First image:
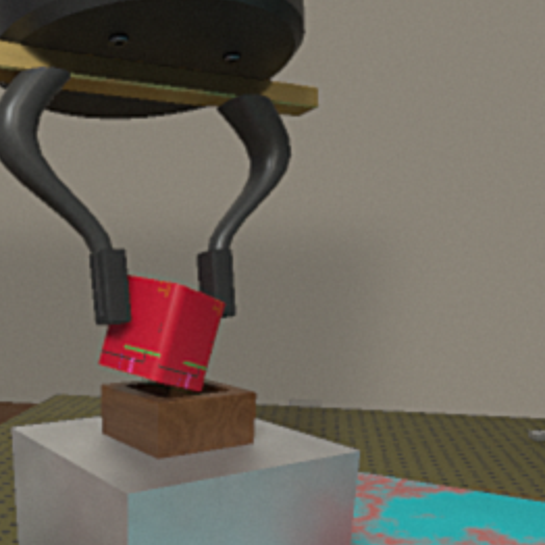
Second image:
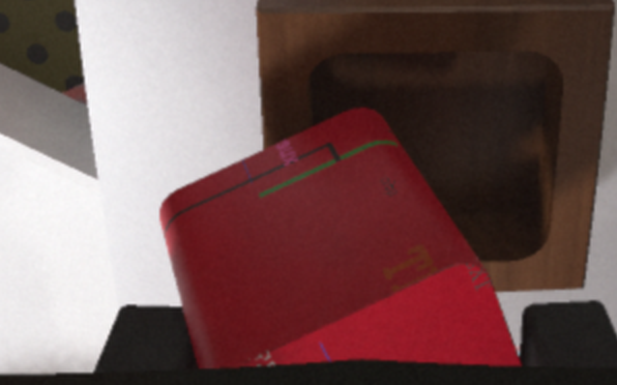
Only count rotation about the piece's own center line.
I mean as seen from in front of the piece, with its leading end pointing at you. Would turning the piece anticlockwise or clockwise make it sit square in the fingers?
Anticlockwise

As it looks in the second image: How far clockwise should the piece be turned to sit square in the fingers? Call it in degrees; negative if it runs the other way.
19

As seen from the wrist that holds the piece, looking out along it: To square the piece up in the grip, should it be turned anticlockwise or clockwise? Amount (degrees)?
Clockwise, 19°
